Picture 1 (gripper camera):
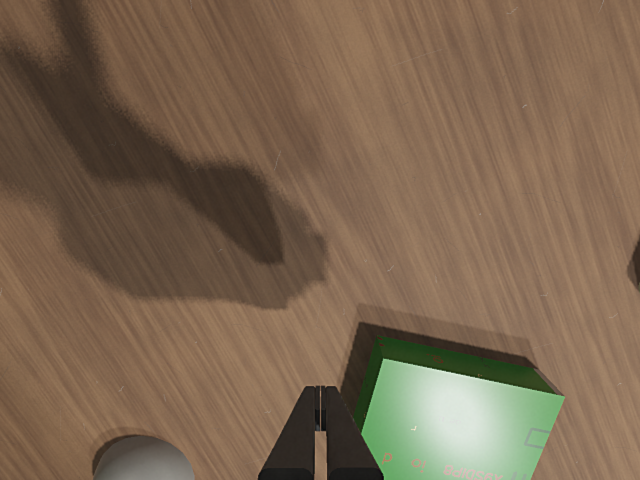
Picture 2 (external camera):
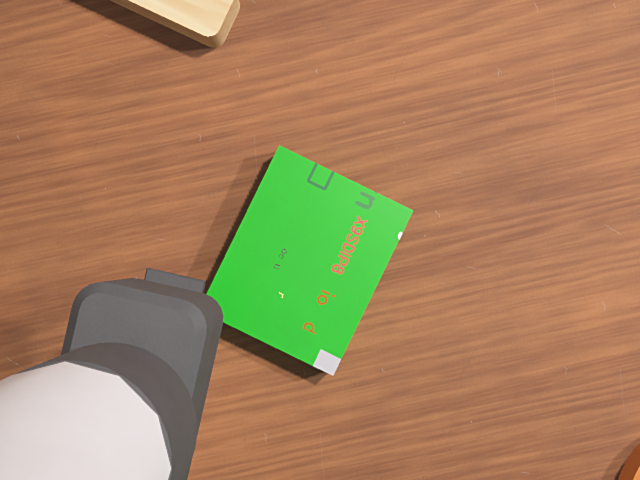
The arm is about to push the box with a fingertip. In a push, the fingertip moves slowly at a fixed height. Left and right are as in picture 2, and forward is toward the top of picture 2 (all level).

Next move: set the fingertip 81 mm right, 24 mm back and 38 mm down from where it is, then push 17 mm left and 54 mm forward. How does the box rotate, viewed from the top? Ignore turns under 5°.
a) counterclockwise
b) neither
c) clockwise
c
